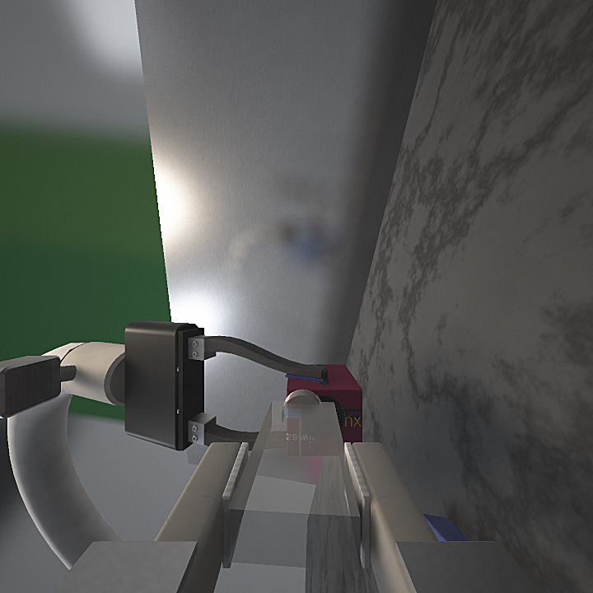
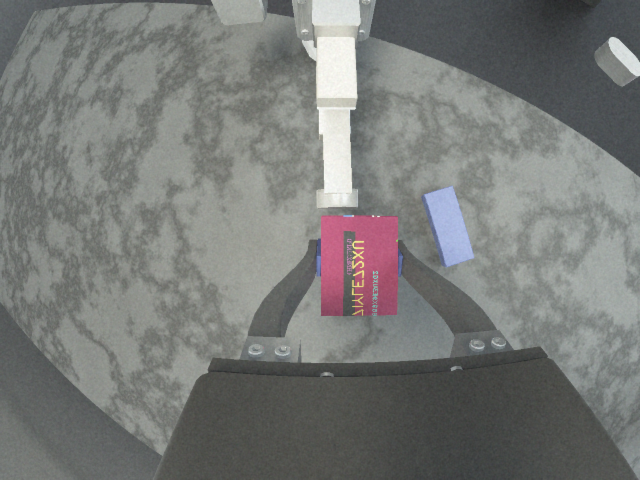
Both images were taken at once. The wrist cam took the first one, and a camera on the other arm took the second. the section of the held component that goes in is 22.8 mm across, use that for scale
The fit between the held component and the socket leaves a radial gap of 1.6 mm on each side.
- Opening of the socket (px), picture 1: [323, 417]
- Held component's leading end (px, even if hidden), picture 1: [303, 408]
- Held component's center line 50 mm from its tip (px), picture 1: [298, 470]
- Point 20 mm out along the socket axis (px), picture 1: [327, 438]
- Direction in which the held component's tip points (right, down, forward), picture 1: [0.06, 0.03, 1.00]
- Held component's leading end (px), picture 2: [337, 208]
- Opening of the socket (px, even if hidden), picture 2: [350, 219]
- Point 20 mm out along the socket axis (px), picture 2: [350, 185]
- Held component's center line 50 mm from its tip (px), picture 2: [334, 120]
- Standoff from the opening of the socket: 5.0 mm
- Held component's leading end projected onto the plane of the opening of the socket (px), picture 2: [337, 217]
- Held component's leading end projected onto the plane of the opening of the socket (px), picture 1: [302, 404]

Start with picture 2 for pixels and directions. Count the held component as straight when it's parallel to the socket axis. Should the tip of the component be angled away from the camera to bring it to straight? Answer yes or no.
no

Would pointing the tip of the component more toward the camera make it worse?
No

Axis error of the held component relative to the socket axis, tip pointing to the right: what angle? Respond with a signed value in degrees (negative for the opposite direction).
+1

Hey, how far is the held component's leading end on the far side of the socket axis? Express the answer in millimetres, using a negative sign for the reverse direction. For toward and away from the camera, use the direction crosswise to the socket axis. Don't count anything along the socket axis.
-12.6

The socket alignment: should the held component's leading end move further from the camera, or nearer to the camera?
Further

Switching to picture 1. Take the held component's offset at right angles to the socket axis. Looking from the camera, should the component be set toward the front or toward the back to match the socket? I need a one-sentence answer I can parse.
It should be set toward the back.

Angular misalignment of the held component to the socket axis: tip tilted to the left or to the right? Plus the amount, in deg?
Right, 3 deg

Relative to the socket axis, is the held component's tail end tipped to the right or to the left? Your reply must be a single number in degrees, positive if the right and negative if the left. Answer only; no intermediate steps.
-3

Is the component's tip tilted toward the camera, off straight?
No.

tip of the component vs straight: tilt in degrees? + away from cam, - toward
+2°
